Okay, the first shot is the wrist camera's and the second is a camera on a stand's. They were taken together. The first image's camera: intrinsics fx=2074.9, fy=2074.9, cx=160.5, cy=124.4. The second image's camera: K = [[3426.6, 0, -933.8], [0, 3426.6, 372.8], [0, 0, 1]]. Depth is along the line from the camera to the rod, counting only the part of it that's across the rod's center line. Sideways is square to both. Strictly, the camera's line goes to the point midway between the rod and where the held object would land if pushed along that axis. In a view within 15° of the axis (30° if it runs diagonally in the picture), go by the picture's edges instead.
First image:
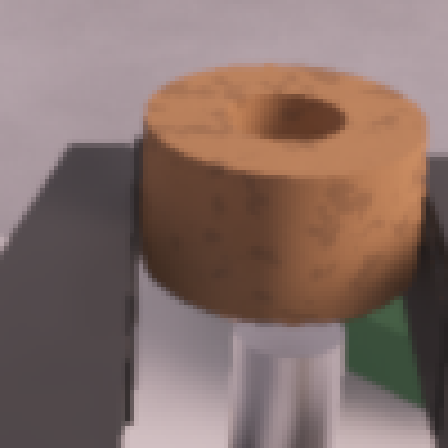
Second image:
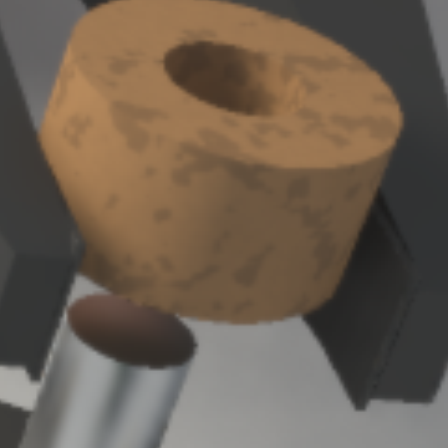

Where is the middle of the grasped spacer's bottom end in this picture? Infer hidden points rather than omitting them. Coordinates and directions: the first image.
(276, 261)
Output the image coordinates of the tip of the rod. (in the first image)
(289, 330)
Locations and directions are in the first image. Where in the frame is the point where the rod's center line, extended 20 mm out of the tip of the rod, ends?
(306, 79)
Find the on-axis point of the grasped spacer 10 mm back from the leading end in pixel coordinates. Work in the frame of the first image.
(285, 133)
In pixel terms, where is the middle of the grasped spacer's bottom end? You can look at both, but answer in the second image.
(177, 234)
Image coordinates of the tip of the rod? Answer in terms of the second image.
(131, 330)
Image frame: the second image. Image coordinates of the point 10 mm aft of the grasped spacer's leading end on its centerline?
(227, 97)
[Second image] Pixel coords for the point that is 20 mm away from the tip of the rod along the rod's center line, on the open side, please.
(231, 57)
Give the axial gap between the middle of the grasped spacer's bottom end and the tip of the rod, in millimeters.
6.5 mm
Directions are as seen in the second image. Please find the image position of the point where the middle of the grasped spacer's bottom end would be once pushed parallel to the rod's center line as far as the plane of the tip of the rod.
(146, 318)
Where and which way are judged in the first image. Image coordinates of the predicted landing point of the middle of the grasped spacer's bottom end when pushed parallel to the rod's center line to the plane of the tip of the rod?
(271, 339)
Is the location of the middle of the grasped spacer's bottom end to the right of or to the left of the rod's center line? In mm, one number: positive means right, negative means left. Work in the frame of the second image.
0.6
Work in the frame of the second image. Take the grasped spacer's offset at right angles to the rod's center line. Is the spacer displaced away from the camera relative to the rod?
Yes
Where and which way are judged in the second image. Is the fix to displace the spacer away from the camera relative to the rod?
No
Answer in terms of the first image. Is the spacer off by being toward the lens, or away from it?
Toward the lens, 1.6 mm.
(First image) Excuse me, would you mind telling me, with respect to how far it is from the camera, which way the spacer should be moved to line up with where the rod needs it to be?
Farther from the camera
